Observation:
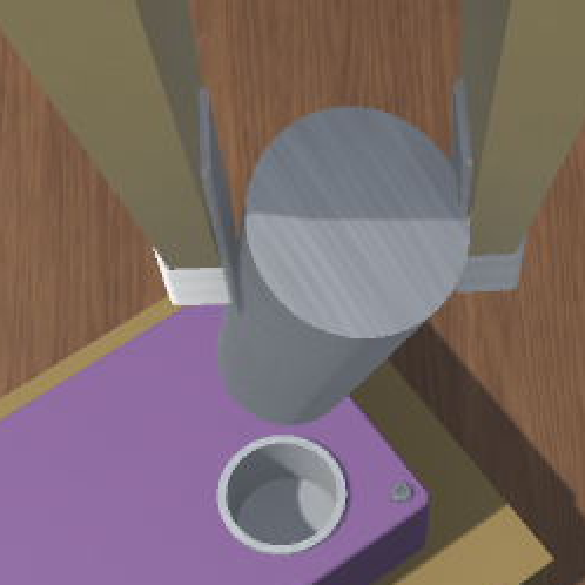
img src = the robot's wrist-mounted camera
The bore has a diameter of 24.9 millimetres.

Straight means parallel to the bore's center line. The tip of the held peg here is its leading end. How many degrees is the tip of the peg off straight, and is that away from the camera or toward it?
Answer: 22°, away from the camera
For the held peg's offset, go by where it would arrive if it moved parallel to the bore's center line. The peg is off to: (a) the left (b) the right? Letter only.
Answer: b
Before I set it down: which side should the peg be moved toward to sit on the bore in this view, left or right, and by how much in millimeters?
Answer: Left, 6 millimeters
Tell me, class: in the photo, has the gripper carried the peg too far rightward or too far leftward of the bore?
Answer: It has carried it too far rightward.
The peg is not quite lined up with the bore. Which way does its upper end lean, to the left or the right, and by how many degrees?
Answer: To the right, 6°
